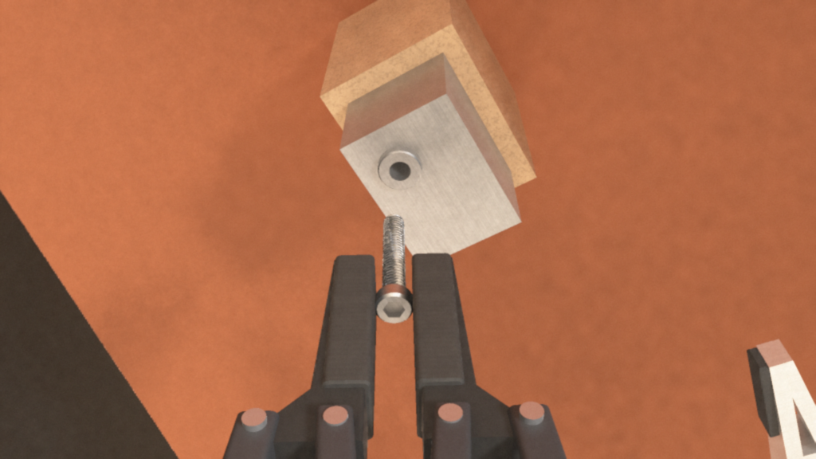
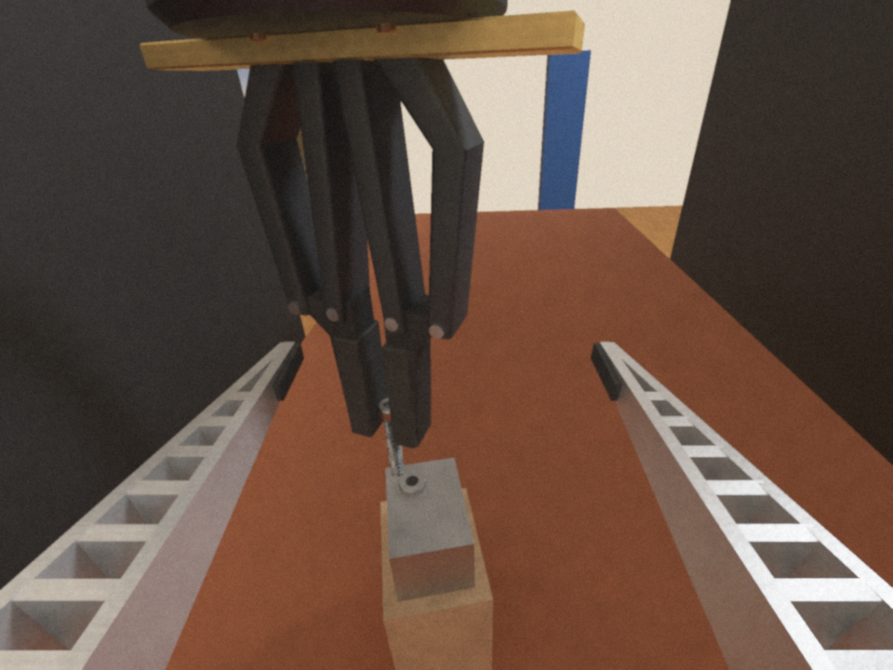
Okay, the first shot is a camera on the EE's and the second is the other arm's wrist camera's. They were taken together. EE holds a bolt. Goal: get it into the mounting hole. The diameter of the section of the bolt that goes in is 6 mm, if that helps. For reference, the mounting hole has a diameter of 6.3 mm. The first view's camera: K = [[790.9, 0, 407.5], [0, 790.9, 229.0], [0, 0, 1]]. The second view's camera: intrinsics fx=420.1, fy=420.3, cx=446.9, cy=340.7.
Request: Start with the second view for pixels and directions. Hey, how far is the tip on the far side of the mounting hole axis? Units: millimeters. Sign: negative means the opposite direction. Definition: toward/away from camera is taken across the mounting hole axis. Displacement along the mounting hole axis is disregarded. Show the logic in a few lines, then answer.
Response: The second view: tip at [397, 472], mounting hole at [411, 480]
The first view: tip at [393, 222], mounting hole at [399, 171]
Let g be the gap along the axis, d the offset away from the second view's camera, and s the offset to the right in the second view
s ≈ -5.8 mm
In the second view it looks 4.4 mm out along the axis: 0.66 g + 0.75 d + 0.02 s = 4.4
In the first view it looks 14.3 mm out along the axis: 0.48 g - 0.72 d - 0.5 s = 14.3
Solving: g = 14.1 mm, d = -6.4 mm
So: -6.4
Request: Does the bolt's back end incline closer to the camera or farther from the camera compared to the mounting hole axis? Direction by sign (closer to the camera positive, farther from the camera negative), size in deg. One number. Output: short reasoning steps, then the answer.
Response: If it were straight, the bolt would be seen about 43° from end-on
It's seen about 42° from end-on
Its back end leans 43 - 42 = 1° closer to the camera, so its tip points farther from the camera
So: 1
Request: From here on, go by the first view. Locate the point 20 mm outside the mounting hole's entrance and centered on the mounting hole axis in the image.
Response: [398, 207]
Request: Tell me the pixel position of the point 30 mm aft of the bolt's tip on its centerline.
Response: [393, 287]
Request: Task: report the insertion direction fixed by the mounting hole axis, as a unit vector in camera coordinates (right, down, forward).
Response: [0.01, -0.54, 0.84]
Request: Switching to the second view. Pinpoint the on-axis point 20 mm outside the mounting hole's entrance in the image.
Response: [407, 450]
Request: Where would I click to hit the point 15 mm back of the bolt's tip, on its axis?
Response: [394, 448]
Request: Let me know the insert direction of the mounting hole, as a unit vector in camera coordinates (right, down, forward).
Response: [0.05, 0.86, 0.51]
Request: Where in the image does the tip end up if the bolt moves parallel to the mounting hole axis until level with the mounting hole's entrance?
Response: [401, 494]
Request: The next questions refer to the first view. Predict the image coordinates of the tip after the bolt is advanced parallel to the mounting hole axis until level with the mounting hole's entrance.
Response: [395, 196]
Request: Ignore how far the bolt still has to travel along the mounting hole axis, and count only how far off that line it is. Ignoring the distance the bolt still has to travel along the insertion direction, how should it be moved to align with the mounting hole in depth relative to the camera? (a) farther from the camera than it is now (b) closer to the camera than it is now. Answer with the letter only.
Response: b
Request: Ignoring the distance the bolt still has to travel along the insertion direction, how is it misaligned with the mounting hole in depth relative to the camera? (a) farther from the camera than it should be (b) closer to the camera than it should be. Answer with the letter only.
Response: a
